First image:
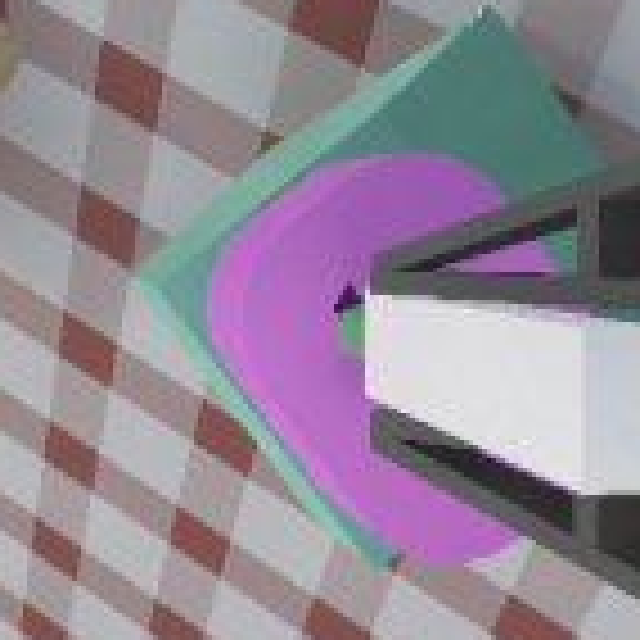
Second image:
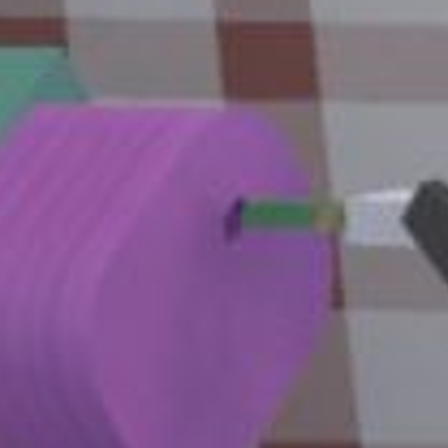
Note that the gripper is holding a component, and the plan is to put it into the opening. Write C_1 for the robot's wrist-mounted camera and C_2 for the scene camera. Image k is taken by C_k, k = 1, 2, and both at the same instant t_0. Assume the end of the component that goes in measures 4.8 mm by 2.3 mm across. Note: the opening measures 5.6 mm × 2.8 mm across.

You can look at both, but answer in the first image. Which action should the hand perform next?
Twist the component 38.0 degrees counterclockwise, as seen from its tail end. Shift the component 1.0 mm right and 1.1 mm up in the image. Then slide it straight in.
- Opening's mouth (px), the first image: (355, 316)
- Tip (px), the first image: (352, 330)
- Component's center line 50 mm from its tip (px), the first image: (540, 386)
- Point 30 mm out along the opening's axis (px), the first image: (448, 339)
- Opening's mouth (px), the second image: (237, 220)
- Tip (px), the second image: (254, 211)
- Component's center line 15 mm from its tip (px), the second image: (386, 217)
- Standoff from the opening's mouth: 2.9 mm
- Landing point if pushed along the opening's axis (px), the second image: (230, 210)
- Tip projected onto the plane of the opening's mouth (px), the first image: (345, 328)
